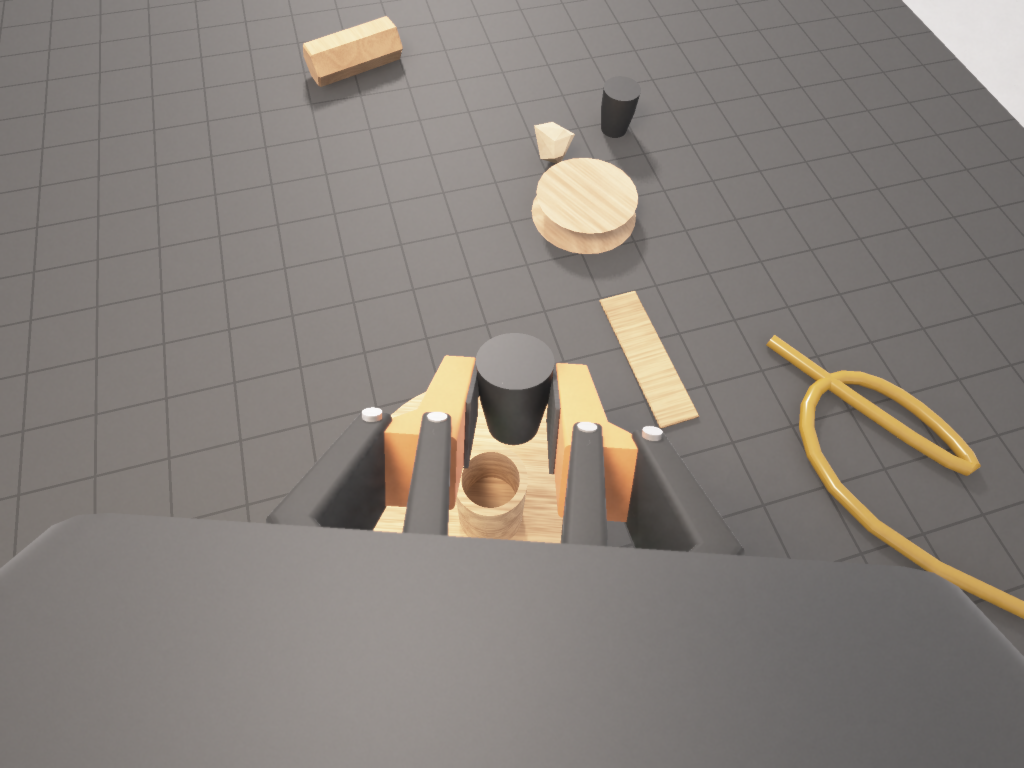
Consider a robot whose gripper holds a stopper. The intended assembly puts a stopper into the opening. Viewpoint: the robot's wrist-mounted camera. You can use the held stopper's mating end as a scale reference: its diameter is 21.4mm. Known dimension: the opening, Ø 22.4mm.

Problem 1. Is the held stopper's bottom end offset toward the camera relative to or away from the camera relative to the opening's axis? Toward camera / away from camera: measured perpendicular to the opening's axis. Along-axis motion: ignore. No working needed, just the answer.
away
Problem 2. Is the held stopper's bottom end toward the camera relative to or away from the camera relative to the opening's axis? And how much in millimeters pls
away, 3.8 mm
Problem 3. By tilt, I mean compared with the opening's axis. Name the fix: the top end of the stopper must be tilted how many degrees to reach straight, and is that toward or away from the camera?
14 degrees toward the camera
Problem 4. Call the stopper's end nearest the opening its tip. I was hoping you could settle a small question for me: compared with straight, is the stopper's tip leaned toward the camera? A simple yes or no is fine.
Yes
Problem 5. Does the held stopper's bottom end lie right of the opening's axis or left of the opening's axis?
right
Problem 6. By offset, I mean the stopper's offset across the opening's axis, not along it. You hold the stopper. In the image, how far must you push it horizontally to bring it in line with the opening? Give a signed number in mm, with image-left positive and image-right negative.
+7.2 mm
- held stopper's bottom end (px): (513,424)
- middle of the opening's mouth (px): (490,479)
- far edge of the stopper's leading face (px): (513,405)
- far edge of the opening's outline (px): (491,451)
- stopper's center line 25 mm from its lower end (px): (514,371)
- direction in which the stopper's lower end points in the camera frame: [-0.02, 0.67, 0.74]
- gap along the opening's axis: 43.2 mm
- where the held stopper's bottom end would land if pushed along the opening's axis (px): (509,470)
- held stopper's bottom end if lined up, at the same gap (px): (490,434)
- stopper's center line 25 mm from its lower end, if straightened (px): (516,389)
